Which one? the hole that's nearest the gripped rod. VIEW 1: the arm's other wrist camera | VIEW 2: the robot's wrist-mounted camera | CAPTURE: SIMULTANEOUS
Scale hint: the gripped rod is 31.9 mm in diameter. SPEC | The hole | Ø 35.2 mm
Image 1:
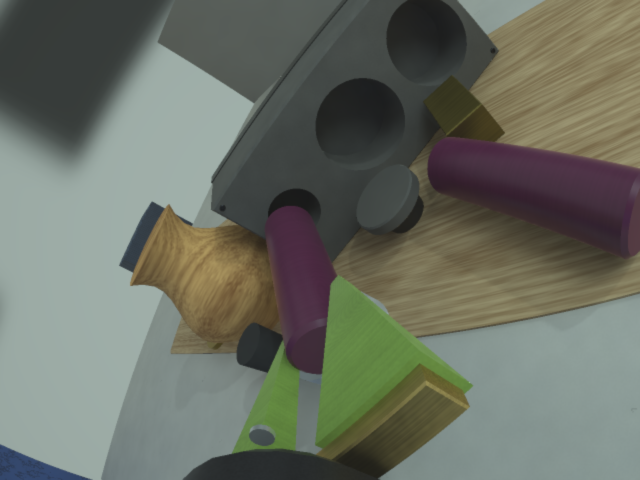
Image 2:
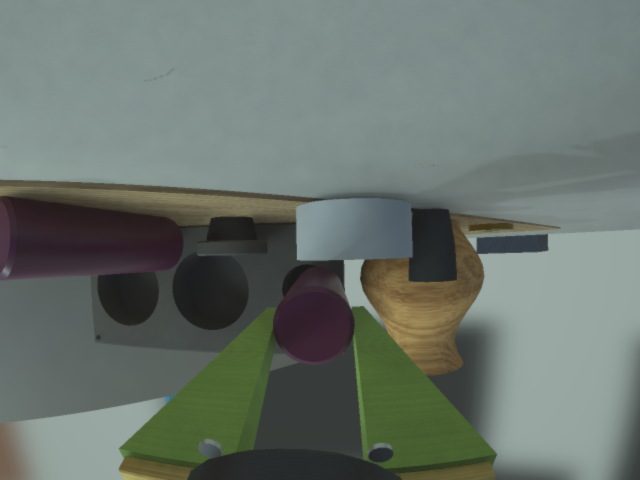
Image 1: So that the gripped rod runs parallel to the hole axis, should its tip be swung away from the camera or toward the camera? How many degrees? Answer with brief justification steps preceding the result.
If it were straight, the gripped rod would be seen about 28° from end-on
It's seen about 27° from end-on
Its tail end leans 28 - 27 = 1° toward the camera, so its tip points away from the camera
So: toward, 1°

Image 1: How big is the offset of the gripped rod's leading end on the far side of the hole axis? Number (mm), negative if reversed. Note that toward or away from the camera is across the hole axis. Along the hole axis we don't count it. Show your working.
Tip at (289, 227), hole at (294, 213)
Gap along the axis ≈ 5.4 mm
Pushed straight in, it lands at (287, 223)
Its miss has a component of 6.6 px away from the camera
Scale that way ≈ 1.36 px/mm
Offset = 6.6 / 1.36 = 4.9 mm
So: +4.9

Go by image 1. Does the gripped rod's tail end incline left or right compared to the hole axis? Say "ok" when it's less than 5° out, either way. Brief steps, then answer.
Tip at (289, 227)
50 mm back along its center line: (301, 269)
If it were straight, that would be at (305, 269)
The difference has a component of 3.3 px left
At about 1.9 px/mm, that's 3.3 / 1.9 = 1.7 mm
Its tail end leans asin(1.7 / 50) = 2° that way, so its tip points right
So: ok

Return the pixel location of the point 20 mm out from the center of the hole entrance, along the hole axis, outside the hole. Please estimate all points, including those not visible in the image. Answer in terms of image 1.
(300, 227)

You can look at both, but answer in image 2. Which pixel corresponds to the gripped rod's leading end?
(318, 289)

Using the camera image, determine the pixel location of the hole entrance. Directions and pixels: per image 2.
(307, 289)

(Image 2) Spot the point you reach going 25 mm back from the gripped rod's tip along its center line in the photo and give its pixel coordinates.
(318, 294)

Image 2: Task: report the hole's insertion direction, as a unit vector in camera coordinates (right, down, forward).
[0.04, 0.03, 1.00]

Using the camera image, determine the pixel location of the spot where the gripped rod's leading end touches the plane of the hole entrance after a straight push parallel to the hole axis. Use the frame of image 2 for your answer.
(319, 288)

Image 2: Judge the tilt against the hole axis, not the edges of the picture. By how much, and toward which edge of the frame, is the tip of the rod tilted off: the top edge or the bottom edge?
2° toward the top edge

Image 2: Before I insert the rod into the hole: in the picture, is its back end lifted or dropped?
Dropped
